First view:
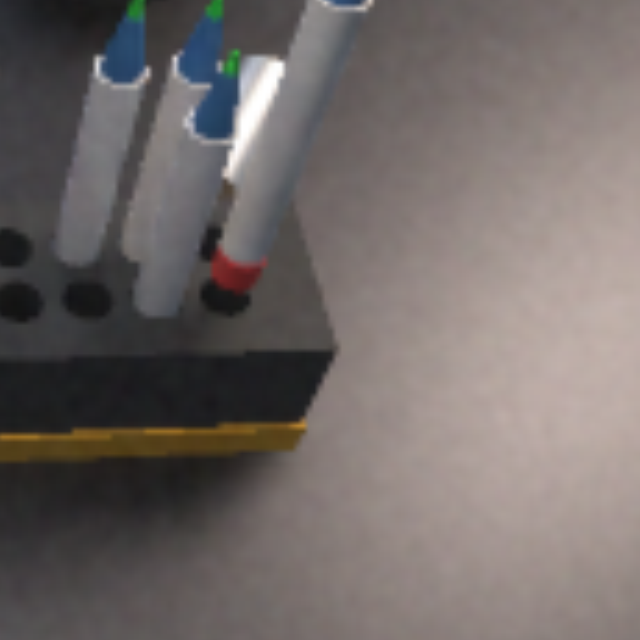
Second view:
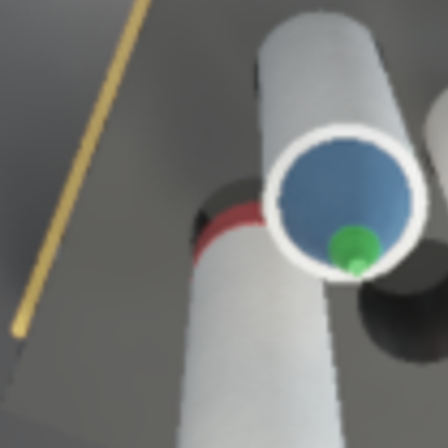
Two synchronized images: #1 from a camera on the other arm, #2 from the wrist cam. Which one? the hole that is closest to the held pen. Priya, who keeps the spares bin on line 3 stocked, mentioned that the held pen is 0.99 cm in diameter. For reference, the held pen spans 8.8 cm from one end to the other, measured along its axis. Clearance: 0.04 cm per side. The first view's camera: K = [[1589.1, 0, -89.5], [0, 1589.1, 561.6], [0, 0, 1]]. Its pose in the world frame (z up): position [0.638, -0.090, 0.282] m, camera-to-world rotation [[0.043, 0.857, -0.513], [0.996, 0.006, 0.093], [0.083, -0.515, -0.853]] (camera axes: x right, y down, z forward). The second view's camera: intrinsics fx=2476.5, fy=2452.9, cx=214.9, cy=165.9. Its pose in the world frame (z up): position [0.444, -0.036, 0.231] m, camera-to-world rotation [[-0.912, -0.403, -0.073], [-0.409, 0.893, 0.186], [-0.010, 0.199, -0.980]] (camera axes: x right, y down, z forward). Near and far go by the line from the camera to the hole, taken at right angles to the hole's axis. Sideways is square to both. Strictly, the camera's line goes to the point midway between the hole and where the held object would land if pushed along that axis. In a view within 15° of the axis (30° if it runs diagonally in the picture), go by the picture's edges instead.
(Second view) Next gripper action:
It's lined up and straight, so guide it straight in.
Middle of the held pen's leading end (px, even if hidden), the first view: [233, 276]
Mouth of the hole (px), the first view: [224, 296]
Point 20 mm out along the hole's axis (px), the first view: [250, 229]
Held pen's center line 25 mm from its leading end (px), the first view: [266, 188]
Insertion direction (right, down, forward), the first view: [-0.08, 0.51, 0.85]
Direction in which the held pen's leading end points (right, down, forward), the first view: [-0.08, 0.51, 0.85]
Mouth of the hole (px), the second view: [256, 240]
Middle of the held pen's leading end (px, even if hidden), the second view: [256, 260]
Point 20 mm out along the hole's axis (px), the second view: [257, 302]
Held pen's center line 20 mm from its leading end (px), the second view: [257, 326]
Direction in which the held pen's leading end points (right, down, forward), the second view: [0.01, -0.20, 0.98]
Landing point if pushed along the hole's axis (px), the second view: [256, 242]
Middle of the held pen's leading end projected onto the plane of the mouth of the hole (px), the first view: [225, 296]
